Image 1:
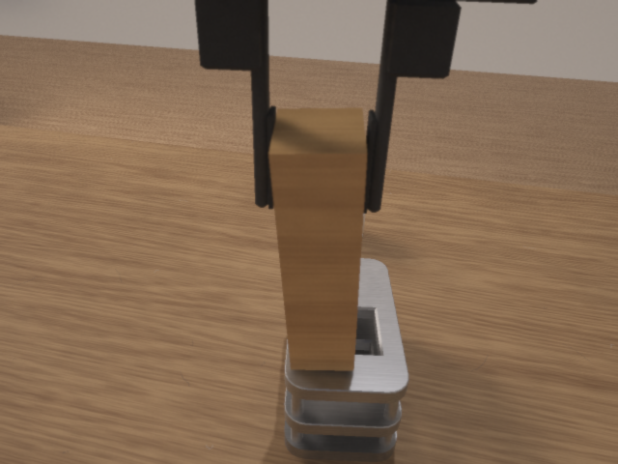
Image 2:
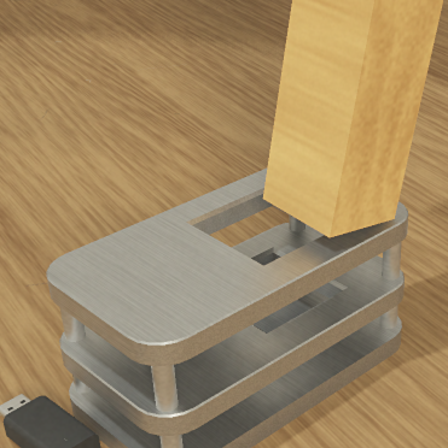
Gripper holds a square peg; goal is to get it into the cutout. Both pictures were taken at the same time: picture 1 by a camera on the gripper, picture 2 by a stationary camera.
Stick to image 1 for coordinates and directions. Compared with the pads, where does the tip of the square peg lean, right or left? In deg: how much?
right, 3°
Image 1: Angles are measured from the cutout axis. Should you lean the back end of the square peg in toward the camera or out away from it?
away
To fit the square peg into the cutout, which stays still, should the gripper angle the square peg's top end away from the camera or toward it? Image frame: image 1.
Angle the top end 10 degrees away from the camera.
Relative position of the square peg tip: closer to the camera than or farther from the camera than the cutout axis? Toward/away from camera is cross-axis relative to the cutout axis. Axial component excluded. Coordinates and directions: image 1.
closer
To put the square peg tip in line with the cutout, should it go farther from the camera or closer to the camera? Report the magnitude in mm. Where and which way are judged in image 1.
farther, 13.3 mm
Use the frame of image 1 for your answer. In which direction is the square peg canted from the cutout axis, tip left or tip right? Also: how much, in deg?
right, 2°
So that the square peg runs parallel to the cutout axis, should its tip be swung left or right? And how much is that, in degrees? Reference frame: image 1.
left, 2°
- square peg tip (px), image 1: (322, 343)
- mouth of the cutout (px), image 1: (345, 328)
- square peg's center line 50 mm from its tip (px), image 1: (321, 255)
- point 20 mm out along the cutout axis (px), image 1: (348, 292)
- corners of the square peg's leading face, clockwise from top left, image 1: (294, 319), (352, 319), (354, 370), (290, 369)
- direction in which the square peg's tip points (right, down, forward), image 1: [0.03, 0.75, 0.66]
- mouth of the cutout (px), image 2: (267, 222)
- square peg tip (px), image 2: (329, 208)
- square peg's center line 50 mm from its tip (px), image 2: (364, 16)
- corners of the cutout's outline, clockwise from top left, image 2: (191, 222), (271, 186), (343, 222), (264, 262)
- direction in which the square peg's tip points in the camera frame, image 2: [-0.17, 0.86, 0.47]
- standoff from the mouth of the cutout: 3.0 mm
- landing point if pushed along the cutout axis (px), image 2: (329, 218)
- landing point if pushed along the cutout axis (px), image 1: (322, 348)
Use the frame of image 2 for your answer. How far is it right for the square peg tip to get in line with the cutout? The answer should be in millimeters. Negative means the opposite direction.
-16.0
